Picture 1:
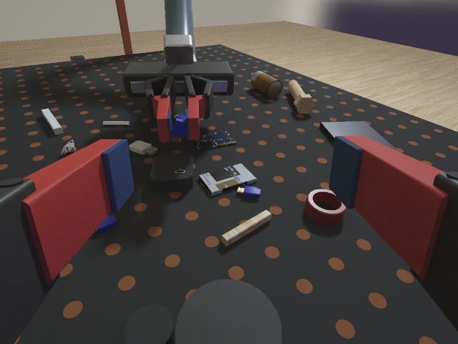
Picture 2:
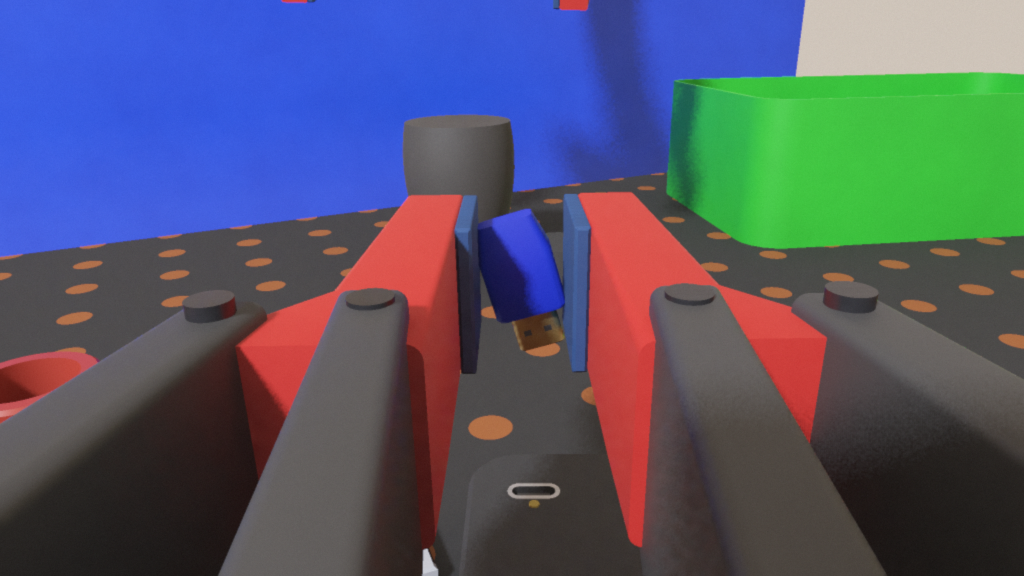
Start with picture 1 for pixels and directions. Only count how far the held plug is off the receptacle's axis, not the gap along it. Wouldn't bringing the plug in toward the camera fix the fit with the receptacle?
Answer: Yes

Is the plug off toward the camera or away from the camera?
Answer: away from the camera

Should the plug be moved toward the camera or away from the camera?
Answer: toward the camera

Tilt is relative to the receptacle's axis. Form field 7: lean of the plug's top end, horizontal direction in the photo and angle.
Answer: Right, 16°

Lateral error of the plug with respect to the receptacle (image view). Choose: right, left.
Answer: Left

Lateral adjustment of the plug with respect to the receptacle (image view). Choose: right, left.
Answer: Right

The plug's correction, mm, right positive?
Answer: 1.4 mm
